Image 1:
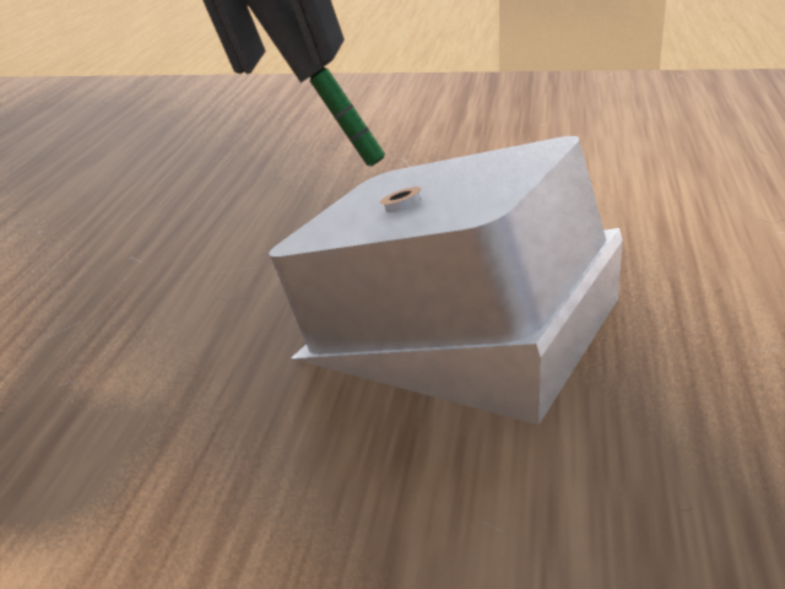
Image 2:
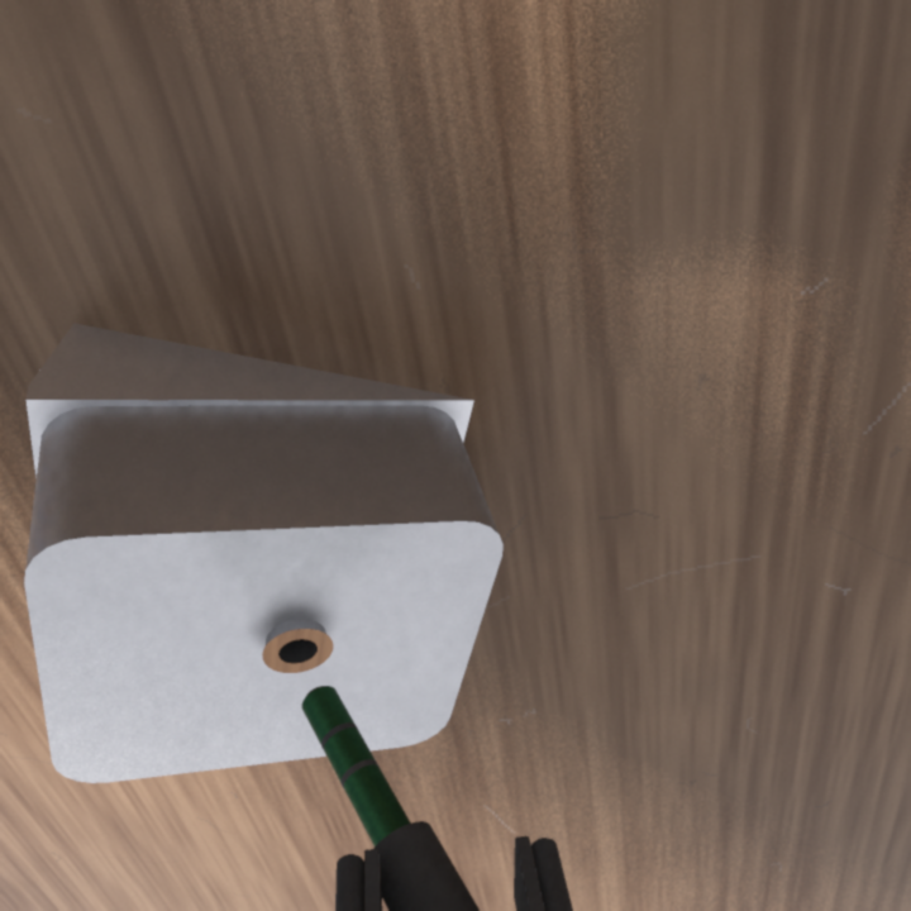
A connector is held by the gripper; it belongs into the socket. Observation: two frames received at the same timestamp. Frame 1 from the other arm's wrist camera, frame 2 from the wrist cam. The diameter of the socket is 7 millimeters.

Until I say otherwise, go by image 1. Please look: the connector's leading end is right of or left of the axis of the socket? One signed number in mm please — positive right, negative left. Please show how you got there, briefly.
Tip at (377, 162), socket at (400, 195)
Gap along the axis ≈ 11.7 mm
Pushed straight in, it lands at (391, 200)
Its miss has a component of 10.2 px left
Scale that way ≈ 3.47 px/mm
Offset = 10.2 / 3.47 = 2.9 mm
=> -2.9
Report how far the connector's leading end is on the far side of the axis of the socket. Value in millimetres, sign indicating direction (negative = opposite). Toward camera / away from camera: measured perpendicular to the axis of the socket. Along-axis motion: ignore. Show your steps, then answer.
Image 1: tip at (377, 162), socket at (400, 195)
Image 2: tip at (316, 695), socket at (298, 651)
Let g be the gap along the axis, d the offset away from image 1's camera, and s the offset to the right in image 1
s ≈ -2.9 mm
In image 1 it looks 11.0 mm out along the axis: 0.97 g + 0.24 d = 11.0
In image 2 it looks 1.9 mm across the axis (right is positive): 0.42 d - 0.91 s = 1.9
Solving: g = 11.8 mm, d = -1.8 mm
=> -1.8
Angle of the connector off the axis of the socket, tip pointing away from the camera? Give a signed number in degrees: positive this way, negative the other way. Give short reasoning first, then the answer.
If it were straight, the connector would be seen about 79° from end-on
It's seen about 85° from end-on
Its rear end leans 85 - 79 = 6° away from the camera, so its tip points toward the camera
=> -6
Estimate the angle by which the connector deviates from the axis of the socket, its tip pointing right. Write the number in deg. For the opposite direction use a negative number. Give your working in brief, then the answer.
Tip at (377, 162)
30 mm back along its center line: (316, 71)
If it were straight, that would be at (341, 59)
The difference has a component of 27.8 px left
At about 3.64 px/mm, that's 27.8 / 3.64 = 7.6 mm
Its rear end leans asin(7.6 / 30) = 15° that way, so its tip points right
=> 15
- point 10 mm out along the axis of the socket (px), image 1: (389, 163)
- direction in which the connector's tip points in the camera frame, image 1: [0.56, 0.80, 0.22]
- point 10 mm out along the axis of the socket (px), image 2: (305, 698)
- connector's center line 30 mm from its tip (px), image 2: (399, 846)
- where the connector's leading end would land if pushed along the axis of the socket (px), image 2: (307, 639)
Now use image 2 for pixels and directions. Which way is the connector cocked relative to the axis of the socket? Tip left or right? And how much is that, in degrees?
left, 16°
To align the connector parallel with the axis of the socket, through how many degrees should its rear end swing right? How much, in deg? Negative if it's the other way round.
-16
